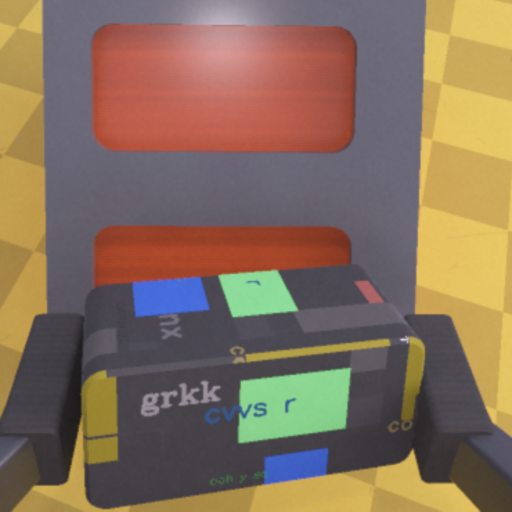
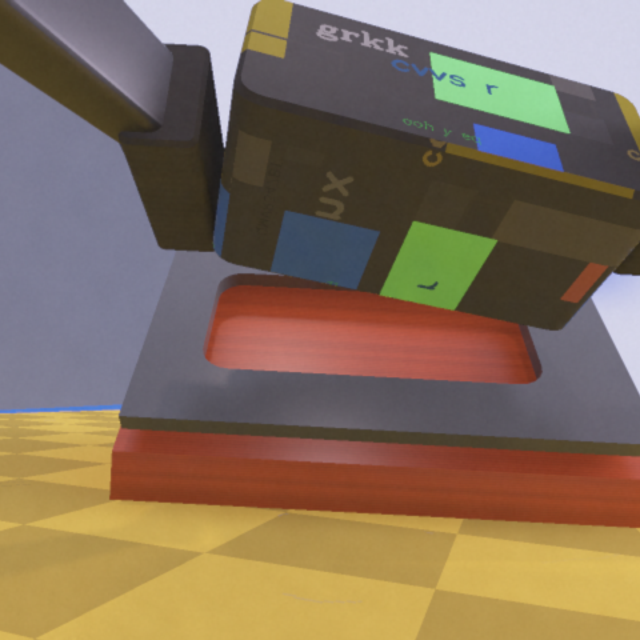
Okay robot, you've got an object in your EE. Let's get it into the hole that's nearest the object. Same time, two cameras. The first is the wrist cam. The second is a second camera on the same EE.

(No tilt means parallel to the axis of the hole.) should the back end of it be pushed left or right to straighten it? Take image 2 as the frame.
left
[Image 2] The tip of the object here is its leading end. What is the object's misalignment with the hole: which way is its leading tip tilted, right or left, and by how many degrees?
Left, 12 degrees
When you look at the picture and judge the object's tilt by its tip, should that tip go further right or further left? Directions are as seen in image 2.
The tip should go further right.
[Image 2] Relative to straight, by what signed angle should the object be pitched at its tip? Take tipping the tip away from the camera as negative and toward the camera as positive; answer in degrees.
+8°
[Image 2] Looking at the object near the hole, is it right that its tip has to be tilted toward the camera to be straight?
Yes
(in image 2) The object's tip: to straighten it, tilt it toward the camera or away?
Toward, by 8°.
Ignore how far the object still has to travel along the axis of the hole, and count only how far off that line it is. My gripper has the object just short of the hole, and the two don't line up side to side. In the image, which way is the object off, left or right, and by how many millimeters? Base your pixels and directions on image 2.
Right, 2 mm
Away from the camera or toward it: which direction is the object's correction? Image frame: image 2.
Away from the camera.
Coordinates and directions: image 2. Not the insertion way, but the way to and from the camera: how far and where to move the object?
1 mm farther from the camera
